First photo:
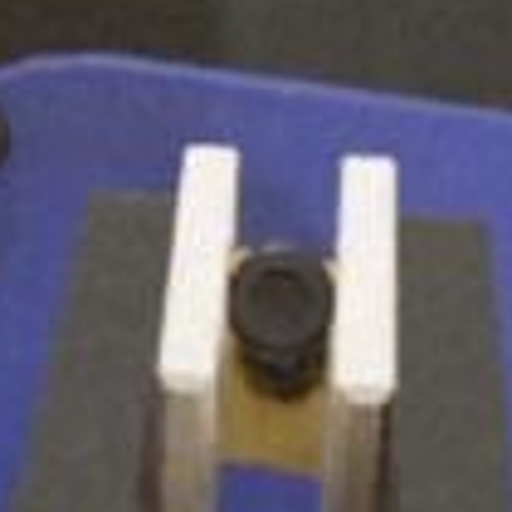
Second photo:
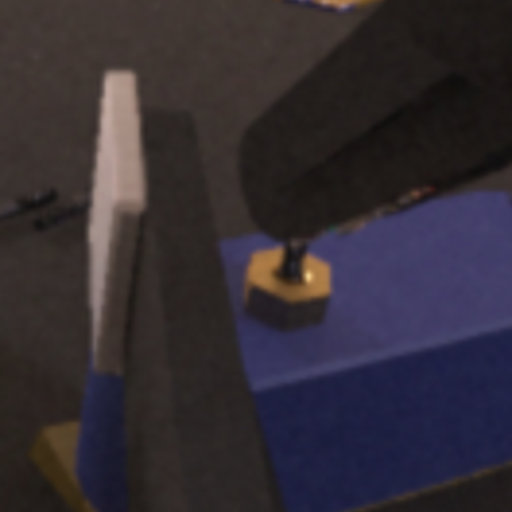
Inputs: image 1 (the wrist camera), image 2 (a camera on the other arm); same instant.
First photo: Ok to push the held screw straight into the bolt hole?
Yes. It's lined up and straight, so slide it straight in.
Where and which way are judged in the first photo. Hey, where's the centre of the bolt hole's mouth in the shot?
(283, 358)
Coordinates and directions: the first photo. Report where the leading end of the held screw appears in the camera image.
(279, 358)
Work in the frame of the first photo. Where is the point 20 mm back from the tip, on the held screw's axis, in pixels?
(281, 298)
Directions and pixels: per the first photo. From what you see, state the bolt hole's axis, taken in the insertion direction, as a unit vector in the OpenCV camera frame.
[0.00, 0.12, 0.99]
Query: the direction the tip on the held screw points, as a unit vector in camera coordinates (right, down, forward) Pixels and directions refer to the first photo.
[0.01, 0.13, 0.99]
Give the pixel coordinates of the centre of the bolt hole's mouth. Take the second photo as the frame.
(290, 273)
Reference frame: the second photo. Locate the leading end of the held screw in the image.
(289, 272)
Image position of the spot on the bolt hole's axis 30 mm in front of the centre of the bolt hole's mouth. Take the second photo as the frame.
(339, 60)
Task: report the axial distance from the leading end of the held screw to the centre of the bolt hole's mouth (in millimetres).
0.2 mm
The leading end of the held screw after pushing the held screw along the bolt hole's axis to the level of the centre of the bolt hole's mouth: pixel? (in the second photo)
(289, 273)
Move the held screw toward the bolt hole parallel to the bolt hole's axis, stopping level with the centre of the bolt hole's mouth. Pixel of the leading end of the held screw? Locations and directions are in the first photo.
(279, 358)
